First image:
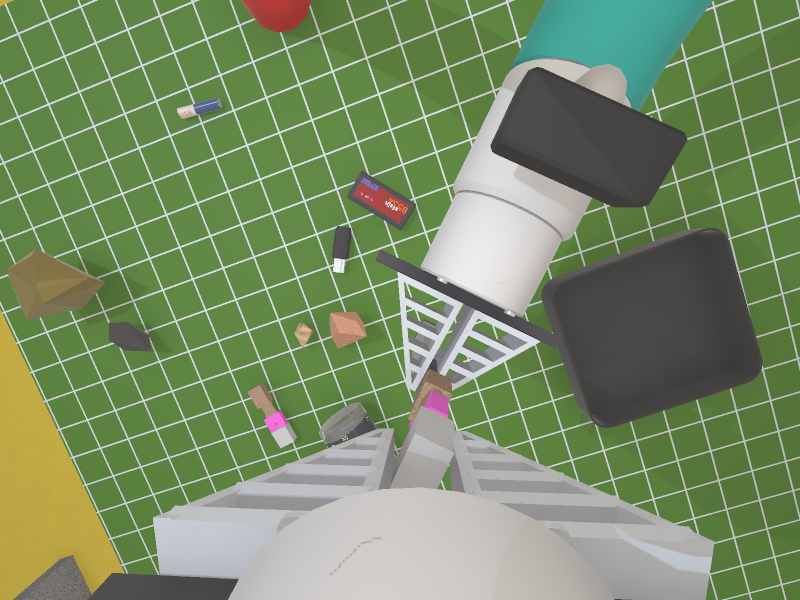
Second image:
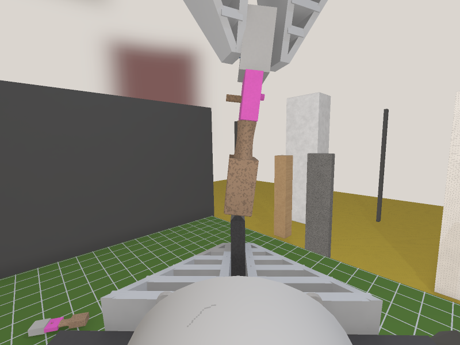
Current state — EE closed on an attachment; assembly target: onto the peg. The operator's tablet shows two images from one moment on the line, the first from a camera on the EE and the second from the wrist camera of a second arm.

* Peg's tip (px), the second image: (237,214)

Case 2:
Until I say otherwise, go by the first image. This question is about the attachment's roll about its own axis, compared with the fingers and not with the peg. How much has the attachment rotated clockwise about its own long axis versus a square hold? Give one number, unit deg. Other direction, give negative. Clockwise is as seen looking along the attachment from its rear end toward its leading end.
+24

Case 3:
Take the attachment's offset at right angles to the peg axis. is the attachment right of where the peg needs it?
yes

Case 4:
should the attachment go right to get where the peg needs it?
no
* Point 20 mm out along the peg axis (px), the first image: (428,416)
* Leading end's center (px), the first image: (432,390)
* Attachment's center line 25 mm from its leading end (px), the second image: (243,151)
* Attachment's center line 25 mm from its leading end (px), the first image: (429,408)

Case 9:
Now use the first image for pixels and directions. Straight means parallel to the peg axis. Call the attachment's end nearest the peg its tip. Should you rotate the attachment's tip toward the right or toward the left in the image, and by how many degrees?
Toward the left, 4°

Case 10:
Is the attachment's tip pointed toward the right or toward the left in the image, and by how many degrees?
Toward the right, 4°
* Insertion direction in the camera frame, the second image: [0.01, 1.00, 0.08]

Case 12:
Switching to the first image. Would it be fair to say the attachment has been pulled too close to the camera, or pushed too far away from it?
pulled

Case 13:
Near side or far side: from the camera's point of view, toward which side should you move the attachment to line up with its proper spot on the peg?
Far side
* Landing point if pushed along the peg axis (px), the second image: (237,216)
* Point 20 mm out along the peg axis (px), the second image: (237,170)
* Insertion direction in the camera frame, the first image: [0.06, -0.17, 0.98]
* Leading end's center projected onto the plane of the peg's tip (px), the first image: (432,387)
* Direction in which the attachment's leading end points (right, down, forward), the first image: [0.13, -0.04, 0.99]

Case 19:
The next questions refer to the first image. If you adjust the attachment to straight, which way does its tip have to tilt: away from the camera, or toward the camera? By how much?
Toward the camera, 8 degrees
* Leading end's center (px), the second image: (237,208)
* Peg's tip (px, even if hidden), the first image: (427,395)
